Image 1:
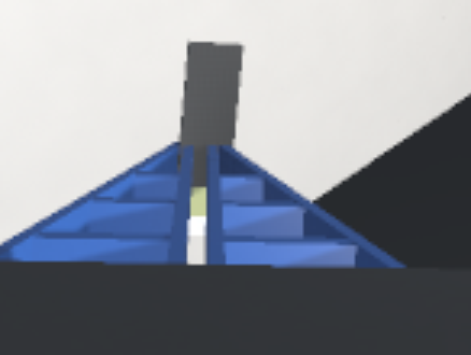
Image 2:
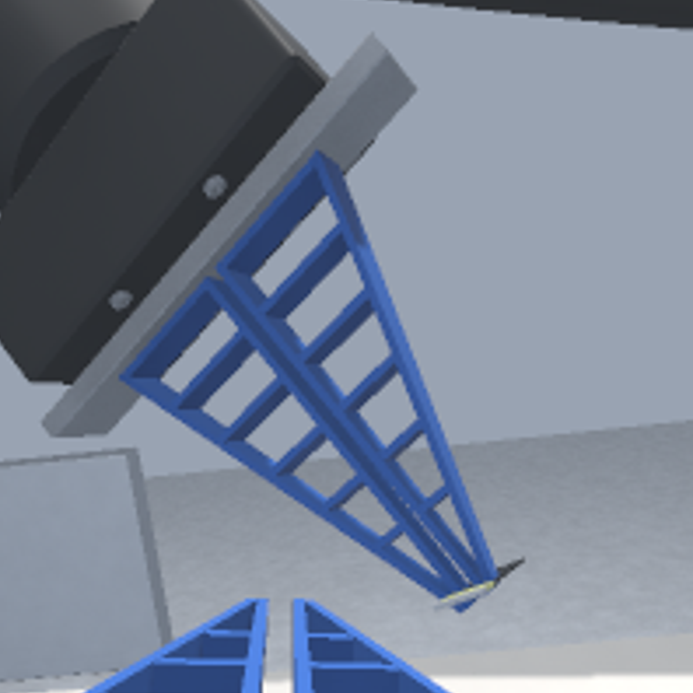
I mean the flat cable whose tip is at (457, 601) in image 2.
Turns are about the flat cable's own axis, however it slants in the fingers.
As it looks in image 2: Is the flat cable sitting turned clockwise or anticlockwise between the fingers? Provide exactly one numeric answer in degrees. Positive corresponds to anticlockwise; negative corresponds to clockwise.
-17

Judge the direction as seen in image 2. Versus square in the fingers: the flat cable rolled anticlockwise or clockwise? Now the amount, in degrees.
clockwise, 17°

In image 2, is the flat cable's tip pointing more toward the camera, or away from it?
toward
